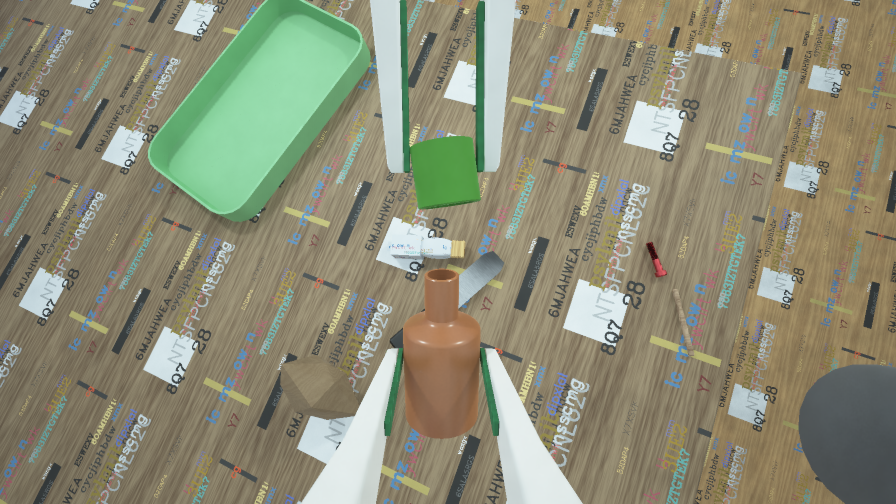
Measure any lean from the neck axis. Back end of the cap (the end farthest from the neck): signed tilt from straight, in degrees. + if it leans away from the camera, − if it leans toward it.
14°

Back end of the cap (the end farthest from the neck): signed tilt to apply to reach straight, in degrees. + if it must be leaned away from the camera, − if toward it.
-14°

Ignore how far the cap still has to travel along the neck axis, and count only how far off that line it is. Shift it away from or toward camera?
Away

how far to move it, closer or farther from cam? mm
farther, 24 mm

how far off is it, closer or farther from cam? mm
closer, 24 mm

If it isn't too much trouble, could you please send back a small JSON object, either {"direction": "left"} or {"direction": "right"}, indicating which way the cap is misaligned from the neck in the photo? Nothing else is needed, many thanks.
{"direction": "right"}

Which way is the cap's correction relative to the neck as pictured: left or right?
Left

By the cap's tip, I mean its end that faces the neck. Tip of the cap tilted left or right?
Right

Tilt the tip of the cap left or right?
Left
